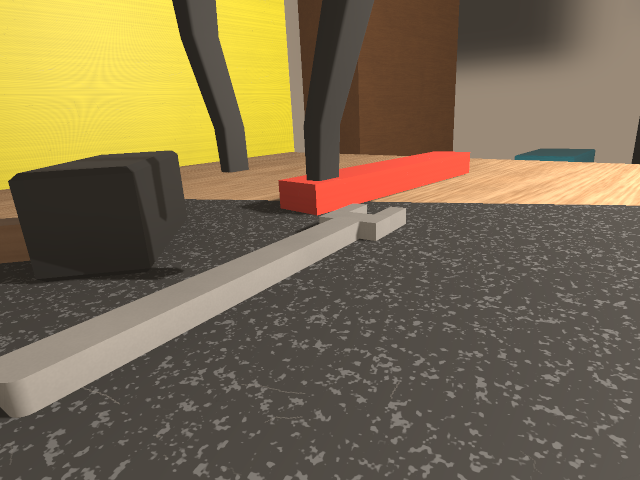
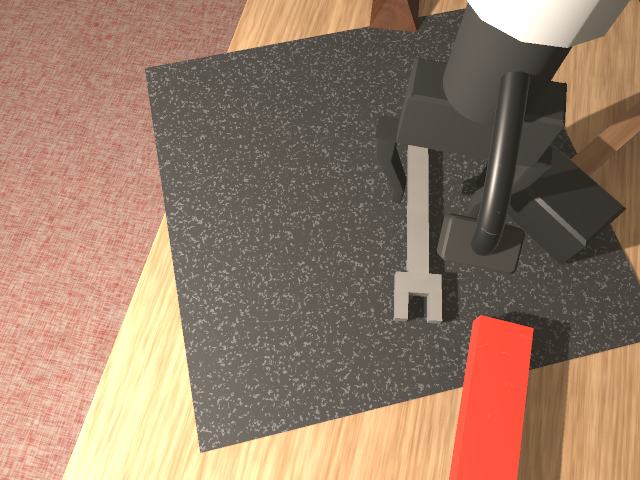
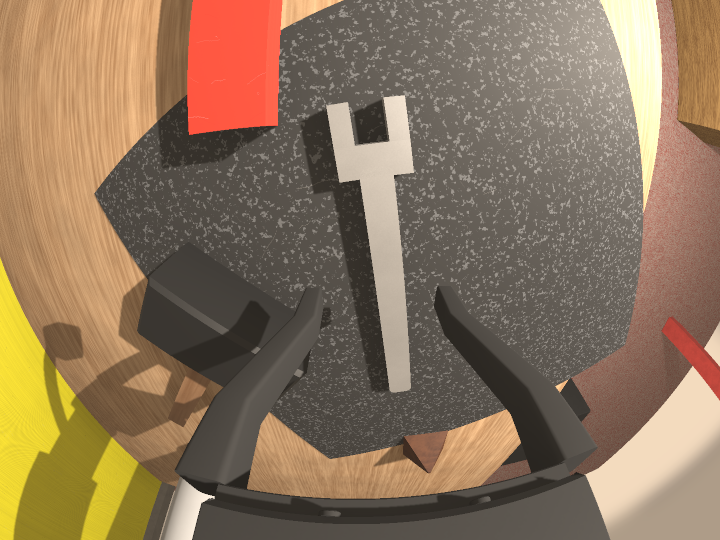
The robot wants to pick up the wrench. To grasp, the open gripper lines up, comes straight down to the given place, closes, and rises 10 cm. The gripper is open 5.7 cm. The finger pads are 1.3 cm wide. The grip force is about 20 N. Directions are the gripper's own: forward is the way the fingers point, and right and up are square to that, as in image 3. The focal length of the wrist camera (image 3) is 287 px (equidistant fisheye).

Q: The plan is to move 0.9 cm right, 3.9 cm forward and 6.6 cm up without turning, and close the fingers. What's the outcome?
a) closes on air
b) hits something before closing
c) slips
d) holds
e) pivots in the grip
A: b
